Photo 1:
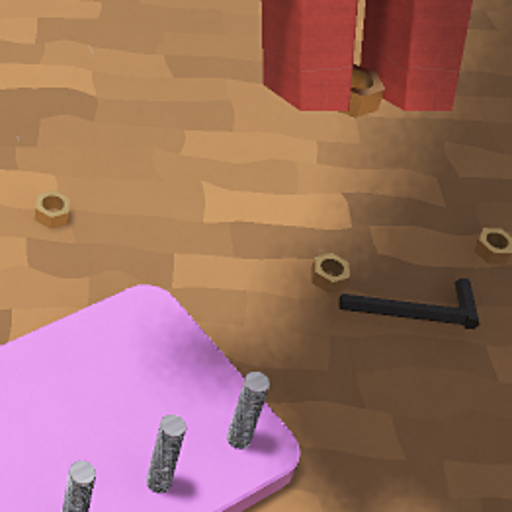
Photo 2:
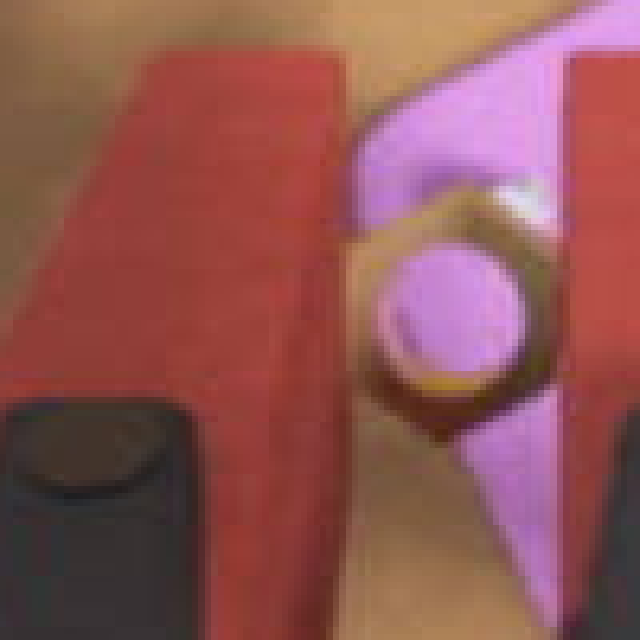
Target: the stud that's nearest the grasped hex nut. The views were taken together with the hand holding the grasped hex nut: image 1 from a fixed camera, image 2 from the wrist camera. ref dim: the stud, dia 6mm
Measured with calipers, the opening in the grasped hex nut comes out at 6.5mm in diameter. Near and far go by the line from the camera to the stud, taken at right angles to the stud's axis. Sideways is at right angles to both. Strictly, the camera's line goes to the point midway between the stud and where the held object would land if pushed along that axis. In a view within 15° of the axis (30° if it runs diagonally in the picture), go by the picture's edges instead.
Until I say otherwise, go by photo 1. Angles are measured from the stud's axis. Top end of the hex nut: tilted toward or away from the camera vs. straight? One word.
away
